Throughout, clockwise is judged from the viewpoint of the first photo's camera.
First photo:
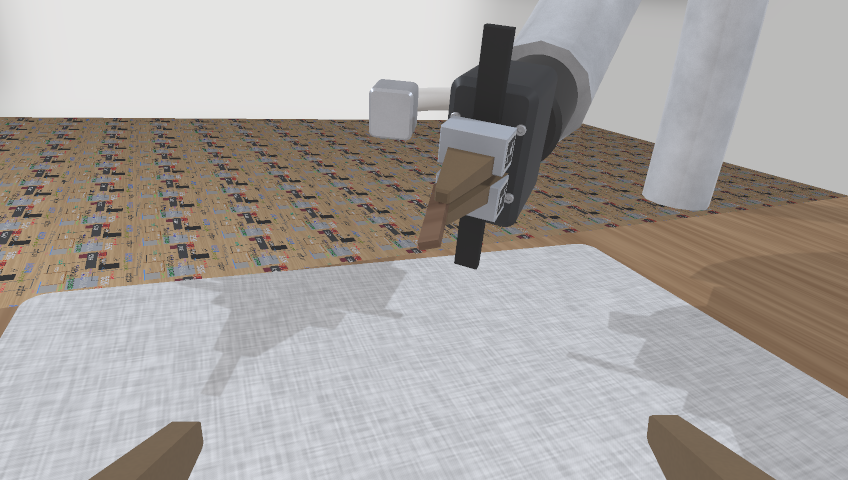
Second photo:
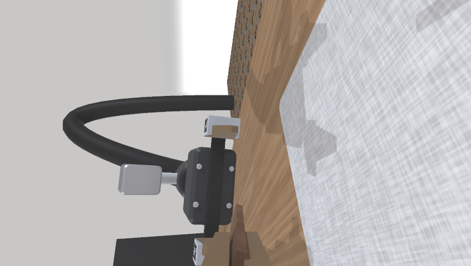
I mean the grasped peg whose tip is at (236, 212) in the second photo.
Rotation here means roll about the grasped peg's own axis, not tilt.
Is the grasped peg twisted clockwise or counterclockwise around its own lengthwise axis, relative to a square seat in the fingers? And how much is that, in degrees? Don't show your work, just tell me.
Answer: 19° counterclockwise
